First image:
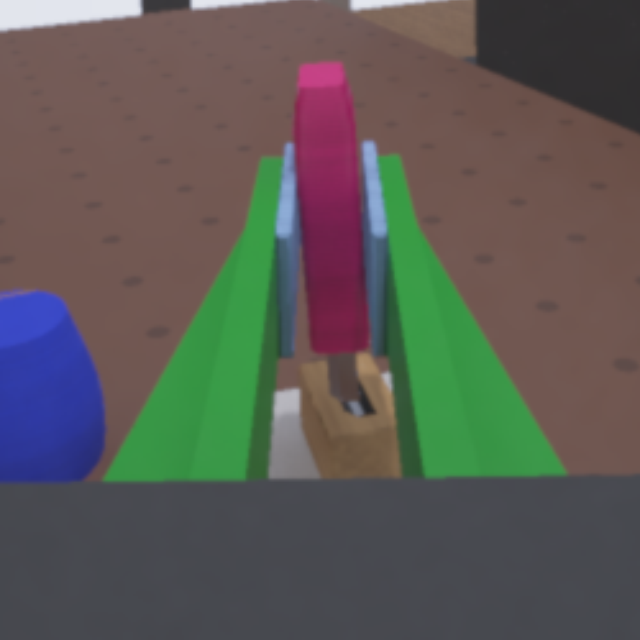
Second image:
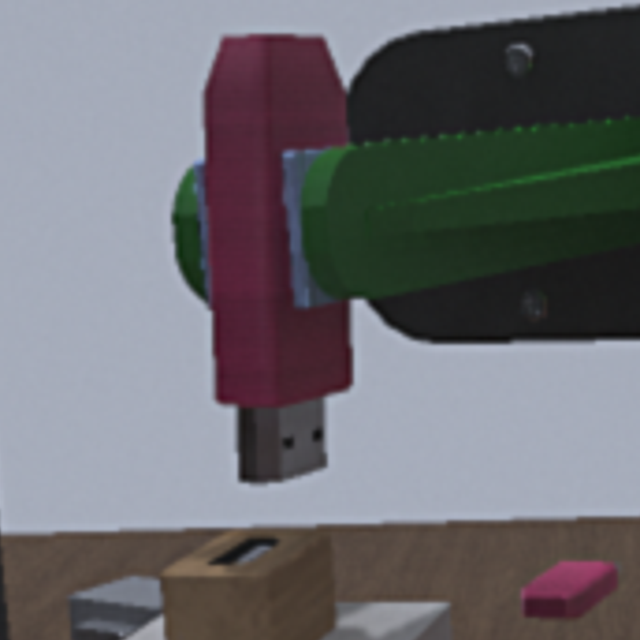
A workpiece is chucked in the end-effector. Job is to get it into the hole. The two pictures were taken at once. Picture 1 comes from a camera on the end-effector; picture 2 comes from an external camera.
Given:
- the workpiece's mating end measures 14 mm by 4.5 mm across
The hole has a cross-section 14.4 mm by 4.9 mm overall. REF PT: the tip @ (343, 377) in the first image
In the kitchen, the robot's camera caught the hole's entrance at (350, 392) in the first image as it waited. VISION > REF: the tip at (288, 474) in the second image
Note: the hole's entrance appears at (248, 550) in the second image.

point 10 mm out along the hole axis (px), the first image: (348, 336)
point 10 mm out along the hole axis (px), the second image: (241, 463)
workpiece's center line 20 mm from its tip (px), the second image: (282, 300)
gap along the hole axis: 7.4 mm
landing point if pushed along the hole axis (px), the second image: (292, 536)
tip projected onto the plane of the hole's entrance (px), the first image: (345, 420)

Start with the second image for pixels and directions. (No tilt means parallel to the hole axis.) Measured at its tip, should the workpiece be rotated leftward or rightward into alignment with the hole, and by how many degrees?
Rightward, 2°

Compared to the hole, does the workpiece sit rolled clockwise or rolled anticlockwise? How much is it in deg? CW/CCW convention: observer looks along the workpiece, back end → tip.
14° clockwise

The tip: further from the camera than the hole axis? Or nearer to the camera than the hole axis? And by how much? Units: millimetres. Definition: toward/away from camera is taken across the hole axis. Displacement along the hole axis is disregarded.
5.8 mm further

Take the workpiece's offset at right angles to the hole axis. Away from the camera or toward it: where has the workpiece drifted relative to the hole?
Away from it
